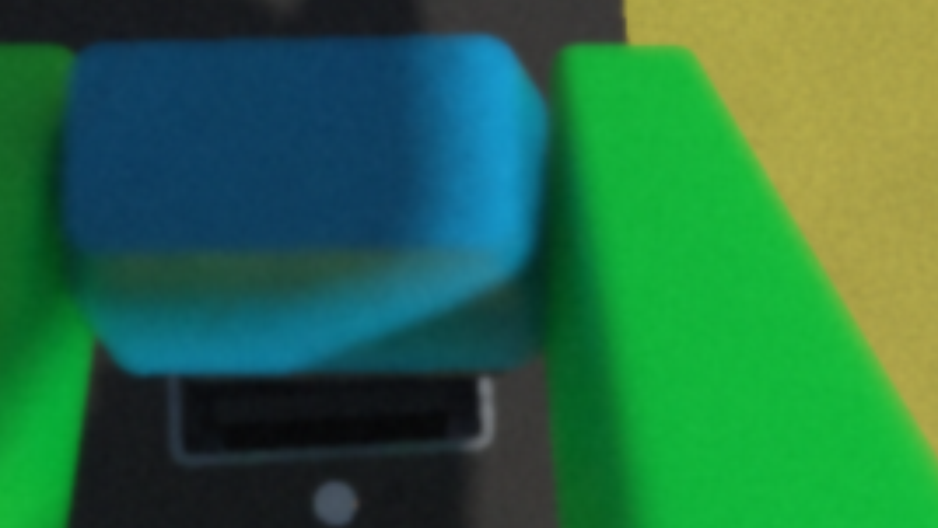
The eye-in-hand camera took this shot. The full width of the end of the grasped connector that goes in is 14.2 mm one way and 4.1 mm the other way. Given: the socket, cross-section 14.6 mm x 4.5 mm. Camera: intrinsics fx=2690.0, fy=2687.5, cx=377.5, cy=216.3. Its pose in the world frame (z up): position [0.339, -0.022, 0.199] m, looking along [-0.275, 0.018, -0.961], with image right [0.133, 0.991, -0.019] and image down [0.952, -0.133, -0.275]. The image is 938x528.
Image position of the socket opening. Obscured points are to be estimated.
[330, 402]
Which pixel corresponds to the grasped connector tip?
[347, 335]
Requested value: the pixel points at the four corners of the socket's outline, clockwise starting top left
[178, 365], [477, 348], [483, 438], [181, 456]
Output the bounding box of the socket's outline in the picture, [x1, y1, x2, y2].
[178, 348, 483, 456]
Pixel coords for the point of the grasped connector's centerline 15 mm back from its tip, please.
[321, 247]
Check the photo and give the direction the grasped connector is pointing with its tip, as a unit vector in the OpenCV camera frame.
[0.06, 0.27, 0.96]
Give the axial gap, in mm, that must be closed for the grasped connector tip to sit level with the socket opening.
Can't tell exactly when looking along the axis: about 8 to 22 mm. A side view would help.
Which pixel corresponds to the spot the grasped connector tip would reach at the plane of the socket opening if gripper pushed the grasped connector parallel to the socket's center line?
[354, 390]
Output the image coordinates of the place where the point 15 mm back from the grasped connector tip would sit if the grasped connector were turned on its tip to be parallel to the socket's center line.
[335, 245]
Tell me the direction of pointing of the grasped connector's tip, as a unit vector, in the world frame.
[0.00, 0.04, -1.00]
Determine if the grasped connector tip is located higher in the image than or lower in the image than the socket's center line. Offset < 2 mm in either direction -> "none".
none
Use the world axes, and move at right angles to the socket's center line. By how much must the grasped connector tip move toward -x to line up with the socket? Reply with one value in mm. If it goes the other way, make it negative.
-0.4
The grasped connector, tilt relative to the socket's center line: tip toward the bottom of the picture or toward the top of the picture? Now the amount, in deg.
0.3° up
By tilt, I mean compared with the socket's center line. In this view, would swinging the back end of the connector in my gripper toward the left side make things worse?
Yes
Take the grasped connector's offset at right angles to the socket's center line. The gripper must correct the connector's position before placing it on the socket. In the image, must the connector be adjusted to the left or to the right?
To the left
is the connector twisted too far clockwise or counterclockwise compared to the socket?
clockwise
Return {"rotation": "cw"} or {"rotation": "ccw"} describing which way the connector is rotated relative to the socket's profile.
{"rotation": "cw"}
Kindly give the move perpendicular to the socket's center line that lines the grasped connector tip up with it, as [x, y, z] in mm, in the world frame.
[0.4, -1.2, 0.0]
